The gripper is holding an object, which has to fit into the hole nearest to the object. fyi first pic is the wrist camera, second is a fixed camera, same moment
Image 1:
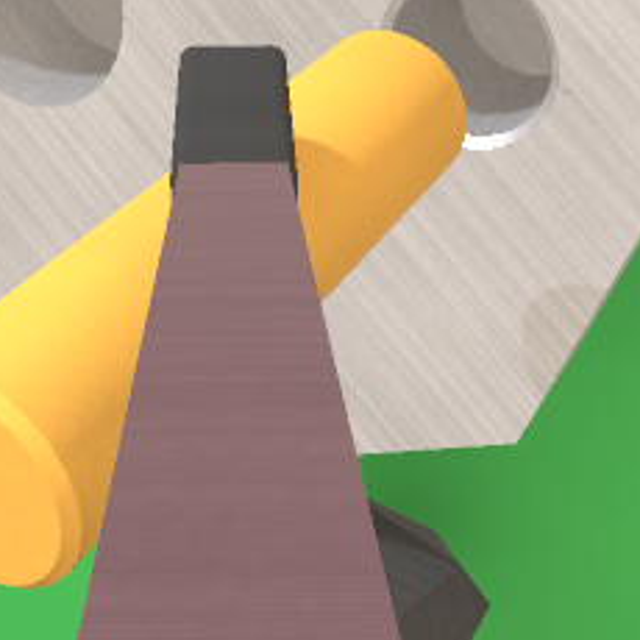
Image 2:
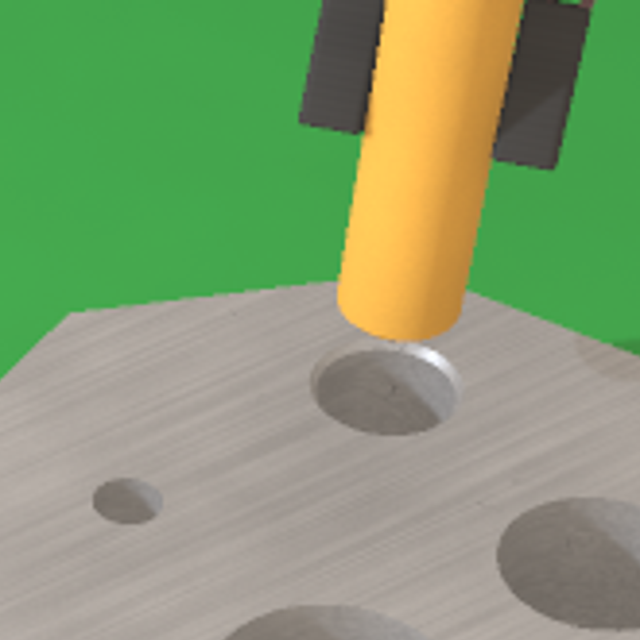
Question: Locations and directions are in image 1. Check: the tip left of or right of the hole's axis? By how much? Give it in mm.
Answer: 2.2 mm left
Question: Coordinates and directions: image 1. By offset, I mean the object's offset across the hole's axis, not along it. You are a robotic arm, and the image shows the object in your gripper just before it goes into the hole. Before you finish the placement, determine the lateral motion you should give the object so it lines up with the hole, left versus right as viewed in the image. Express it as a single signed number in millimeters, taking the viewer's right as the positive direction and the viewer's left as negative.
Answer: +2.2 mm
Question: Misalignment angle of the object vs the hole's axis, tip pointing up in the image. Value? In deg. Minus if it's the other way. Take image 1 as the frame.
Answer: +2.4
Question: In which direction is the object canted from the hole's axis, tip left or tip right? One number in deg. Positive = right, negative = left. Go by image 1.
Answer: 0.0
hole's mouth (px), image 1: (465, 59)
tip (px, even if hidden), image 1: (393, 104)
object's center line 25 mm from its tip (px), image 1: (298, 190)
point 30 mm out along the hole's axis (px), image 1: (369, 139)
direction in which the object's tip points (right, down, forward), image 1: [0.51, -0.36, 0.78]
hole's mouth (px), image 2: (386, 386)
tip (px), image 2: (398, 307)
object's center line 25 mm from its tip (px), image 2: (420, 183)
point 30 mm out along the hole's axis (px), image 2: (405, 242)
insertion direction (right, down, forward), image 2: [0.02, 0.69, 0.72]
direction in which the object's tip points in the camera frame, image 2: [-0.02, 0.68, 0.73]
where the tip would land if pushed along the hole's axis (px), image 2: (386, 394)
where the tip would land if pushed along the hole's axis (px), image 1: (450, 58)
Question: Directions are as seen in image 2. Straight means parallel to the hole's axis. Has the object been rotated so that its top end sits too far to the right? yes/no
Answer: yes
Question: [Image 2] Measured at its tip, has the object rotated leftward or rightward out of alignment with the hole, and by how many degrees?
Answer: Leftward, 2.4°
